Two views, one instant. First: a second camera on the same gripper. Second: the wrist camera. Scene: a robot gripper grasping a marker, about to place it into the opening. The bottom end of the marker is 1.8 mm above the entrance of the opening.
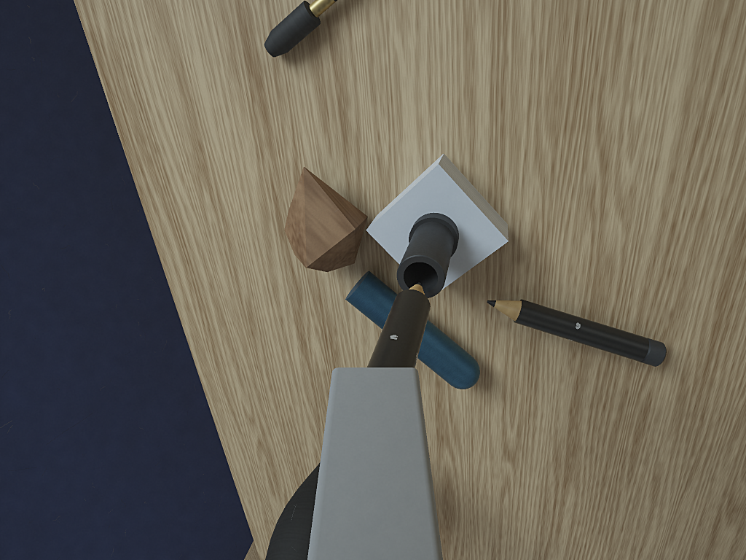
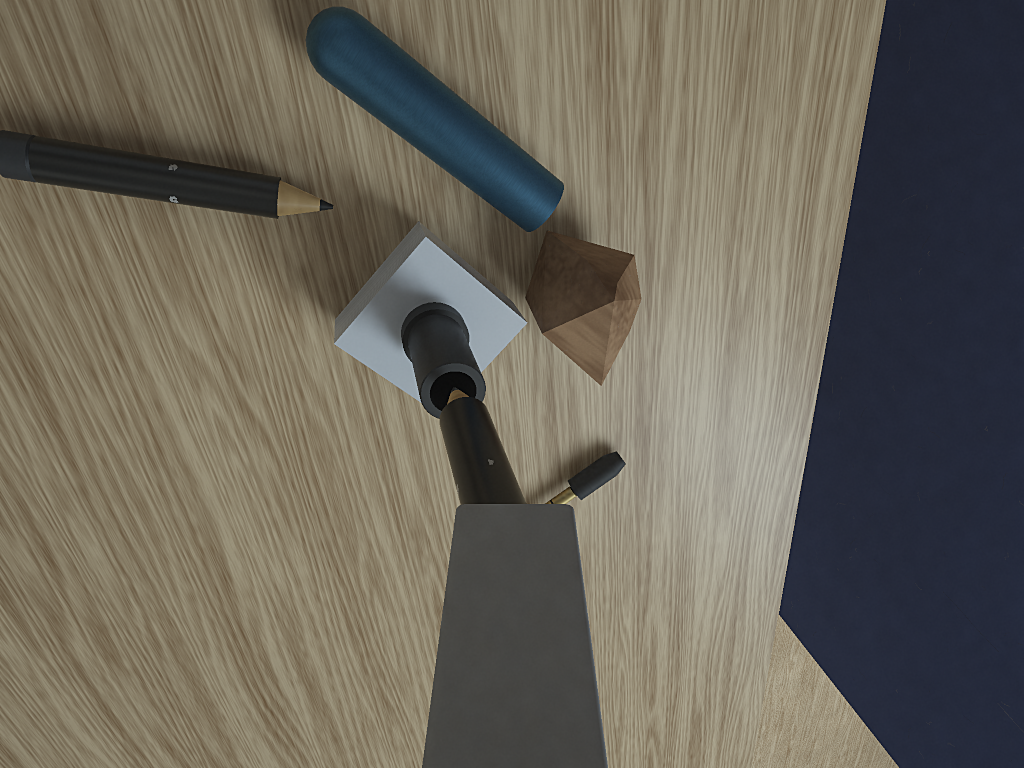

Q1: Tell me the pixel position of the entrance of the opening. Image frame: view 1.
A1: [420, 277]
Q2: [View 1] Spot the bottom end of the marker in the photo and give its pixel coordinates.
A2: [419, 283]
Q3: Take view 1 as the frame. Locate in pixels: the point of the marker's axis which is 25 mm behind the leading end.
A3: [409, 314]
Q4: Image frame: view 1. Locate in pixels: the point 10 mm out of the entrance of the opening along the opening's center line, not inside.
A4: [416, 288]
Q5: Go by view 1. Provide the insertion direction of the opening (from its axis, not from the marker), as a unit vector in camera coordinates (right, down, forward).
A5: [0.24, -0.45, 0.86]
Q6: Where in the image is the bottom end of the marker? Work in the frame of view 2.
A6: [454, 389]
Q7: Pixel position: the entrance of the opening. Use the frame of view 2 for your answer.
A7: [453, 392]
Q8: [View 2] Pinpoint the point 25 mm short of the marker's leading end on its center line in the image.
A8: [468, 430]
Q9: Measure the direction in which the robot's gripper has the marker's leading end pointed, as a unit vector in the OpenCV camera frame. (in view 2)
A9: [-0.24, -0.45, 0.86]
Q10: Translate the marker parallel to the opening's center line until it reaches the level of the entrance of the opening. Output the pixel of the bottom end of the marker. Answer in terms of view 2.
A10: [453, 386]
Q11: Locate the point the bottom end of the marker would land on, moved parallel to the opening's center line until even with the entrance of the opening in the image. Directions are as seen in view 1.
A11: [419, 281]
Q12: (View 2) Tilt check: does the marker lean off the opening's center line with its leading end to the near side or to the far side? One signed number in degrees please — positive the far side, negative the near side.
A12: 0
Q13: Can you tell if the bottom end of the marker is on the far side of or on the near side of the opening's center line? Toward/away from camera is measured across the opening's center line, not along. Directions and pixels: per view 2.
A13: Near side
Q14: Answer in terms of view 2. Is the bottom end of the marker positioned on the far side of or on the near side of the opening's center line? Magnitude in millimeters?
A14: 2 mm to the near side
